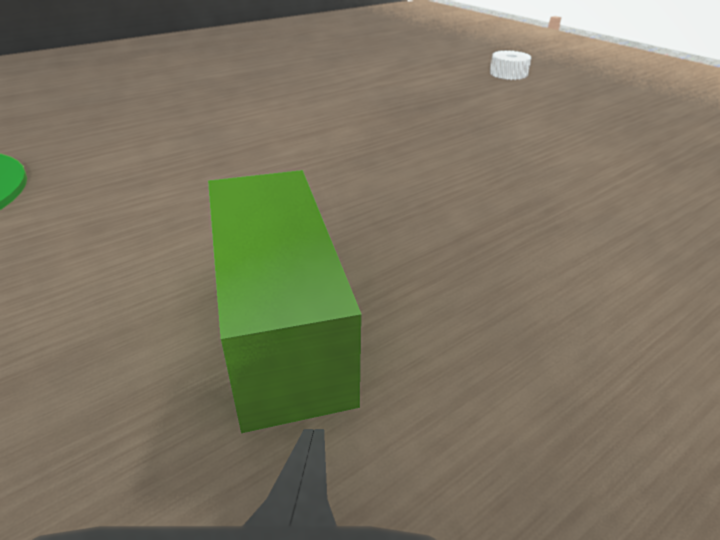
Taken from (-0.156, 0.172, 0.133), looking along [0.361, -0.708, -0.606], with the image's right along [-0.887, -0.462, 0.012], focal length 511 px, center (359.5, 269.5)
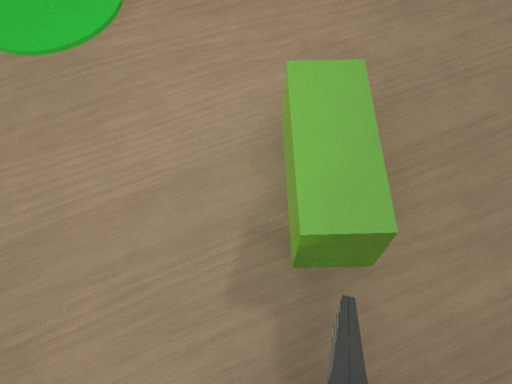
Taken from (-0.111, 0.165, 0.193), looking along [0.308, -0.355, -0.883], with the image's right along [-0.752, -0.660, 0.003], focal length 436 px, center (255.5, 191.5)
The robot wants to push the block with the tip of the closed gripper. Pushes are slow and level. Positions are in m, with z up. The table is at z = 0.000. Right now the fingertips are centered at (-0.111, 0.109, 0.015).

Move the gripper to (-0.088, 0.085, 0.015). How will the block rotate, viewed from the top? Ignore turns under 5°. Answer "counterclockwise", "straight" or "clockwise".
straight

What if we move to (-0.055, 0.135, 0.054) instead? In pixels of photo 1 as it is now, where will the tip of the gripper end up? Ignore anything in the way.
(25, 333)

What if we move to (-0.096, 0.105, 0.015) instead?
(276, 417)
